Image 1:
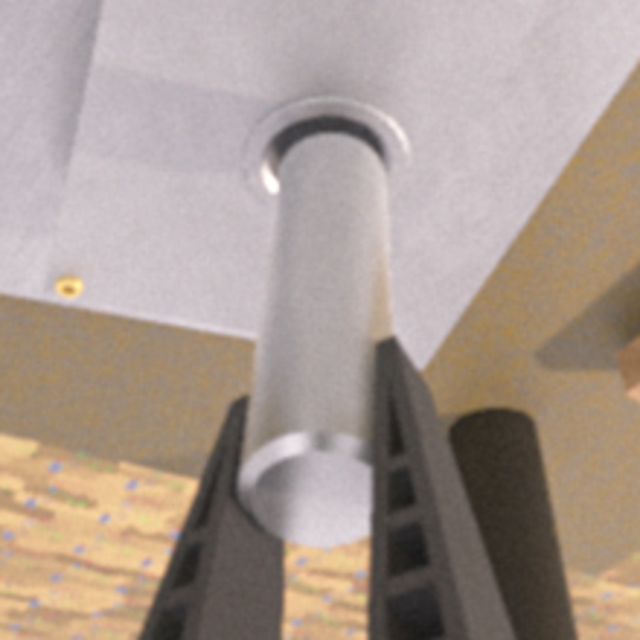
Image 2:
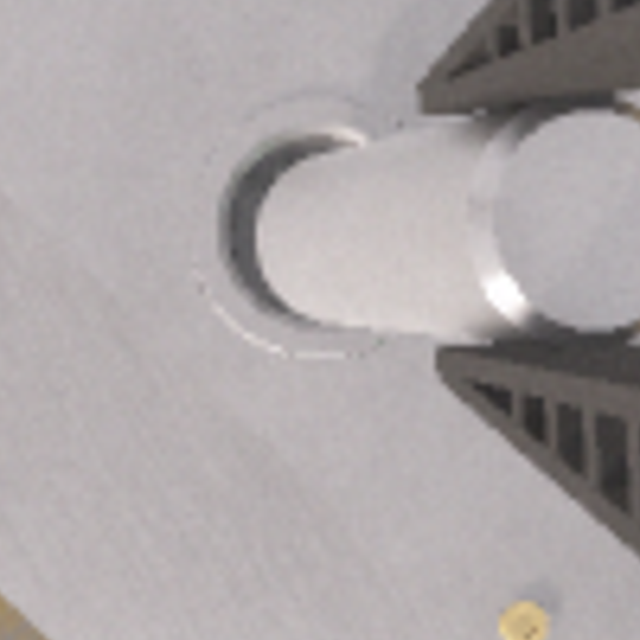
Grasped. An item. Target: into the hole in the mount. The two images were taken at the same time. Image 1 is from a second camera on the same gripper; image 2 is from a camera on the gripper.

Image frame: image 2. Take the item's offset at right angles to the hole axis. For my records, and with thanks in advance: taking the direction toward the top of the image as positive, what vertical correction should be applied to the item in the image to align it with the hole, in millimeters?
+1.9 mm
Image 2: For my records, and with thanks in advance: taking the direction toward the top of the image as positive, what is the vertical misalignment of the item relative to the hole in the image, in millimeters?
-1.9 mm
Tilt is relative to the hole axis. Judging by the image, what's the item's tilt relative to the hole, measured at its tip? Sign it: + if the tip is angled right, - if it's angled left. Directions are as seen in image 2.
-14°
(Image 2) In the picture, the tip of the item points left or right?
left
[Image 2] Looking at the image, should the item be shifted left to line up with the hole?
Yes
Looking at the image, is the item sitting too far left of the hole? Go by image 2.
No
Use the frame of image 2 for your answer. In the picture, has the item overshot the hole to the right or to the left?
It has overshot to the right.
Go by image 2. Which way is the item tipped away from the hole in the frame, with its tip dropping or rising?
rising
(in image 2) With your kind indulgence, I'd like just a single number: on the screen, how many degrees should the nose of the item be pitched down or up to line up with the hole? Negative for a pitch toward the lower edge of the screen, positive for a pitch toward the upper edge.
-3°
